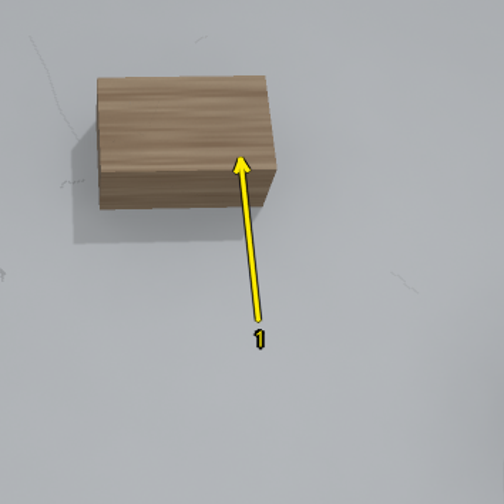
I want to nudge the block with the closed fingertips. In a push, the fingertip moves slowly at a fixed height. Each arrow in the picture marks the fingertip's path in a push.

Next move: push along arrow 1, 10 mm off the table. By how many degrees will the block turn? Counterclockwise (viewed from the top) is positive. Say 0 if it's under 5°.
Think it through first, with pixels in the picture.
The push goes from (258, 319) to (240, 159).
In the picture, it goes mostly up.
The center of mass is at (181, 143).
The push's line passes right of the center of mass.
Pushing up, right of the center of mass, turns it counterclockwise.
Answer: 32
